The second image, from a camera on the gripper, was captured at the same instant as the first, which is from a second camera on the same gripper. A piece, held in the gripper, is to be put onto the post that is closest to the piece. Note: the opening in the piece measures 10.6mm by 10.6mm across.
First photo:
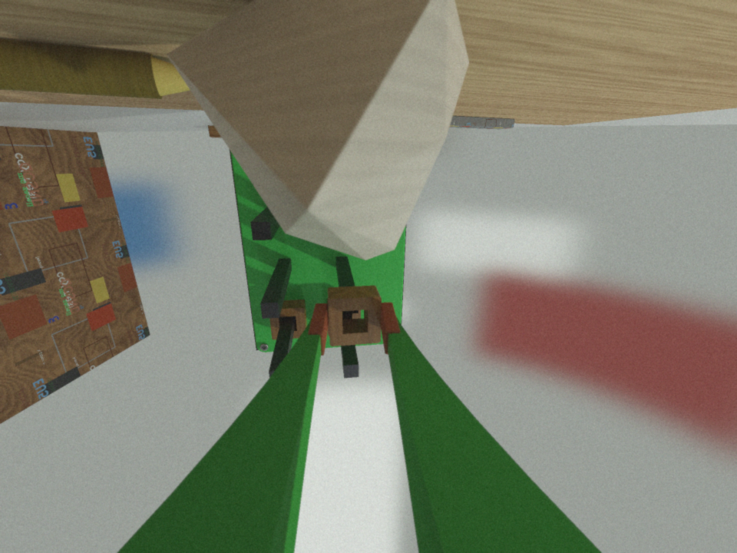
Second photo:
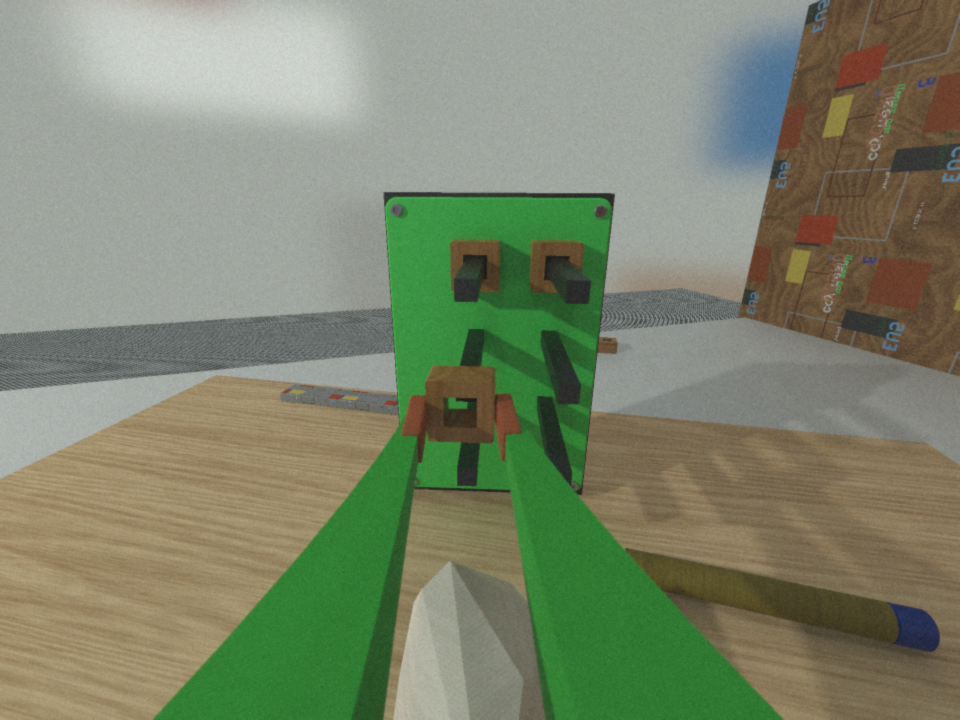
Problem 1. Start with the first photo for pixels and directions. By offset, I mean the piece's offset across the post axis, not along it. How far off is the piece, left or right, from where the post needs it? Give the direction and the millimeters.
0.7 mm right

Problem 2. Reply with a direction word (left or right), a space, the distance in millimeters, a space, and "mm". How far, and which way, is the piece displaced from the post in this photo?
right 0.7 mm

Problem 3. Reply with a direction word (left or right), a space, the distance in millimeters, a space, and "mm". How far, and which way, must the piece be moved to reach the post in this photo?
left 0.7 mm
